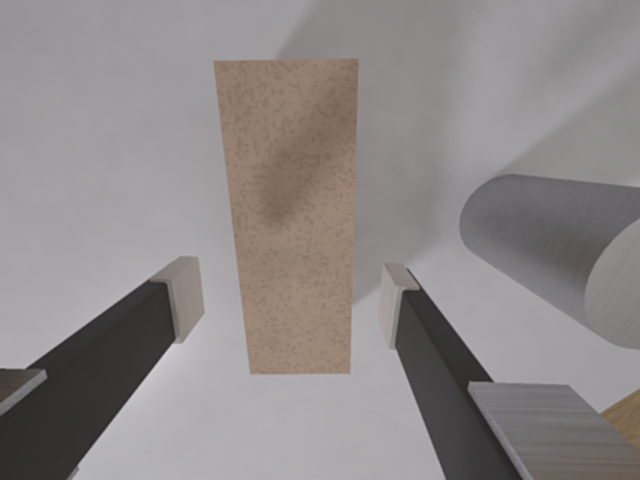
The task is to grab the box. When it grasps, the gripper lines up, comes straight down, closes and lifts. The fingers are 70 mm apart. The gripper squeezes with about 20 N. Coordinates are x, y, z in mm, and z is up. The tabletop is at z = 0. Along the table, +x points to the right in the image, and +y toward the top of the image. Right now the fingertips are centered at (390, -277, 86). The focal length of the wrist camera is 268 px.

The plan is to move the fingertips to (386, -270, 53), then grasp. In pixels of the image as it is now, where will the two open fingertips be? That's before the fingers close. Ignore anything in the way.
(219, 242) and (358, 247)

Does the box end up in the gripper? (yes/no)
yes

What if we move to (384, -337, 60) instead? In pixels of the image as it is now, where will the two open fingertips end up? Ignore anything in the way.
(225, 361) and (352, 365)

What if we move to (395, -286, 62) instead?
(235, 280) and (378, 285)

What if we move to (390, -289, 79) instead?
(213, 304) and (374, 309)

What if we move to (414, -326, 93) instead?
(265, 398) and (430, 403)

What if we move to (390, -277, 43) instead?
(235, 248) and (363, 252)

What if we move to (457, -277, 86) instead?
(371, 286) and (548, 291)

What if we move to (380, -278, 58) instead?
(206, 261) and (346, 266)

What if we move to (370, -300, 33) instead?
(210, 280) and (325, 283)
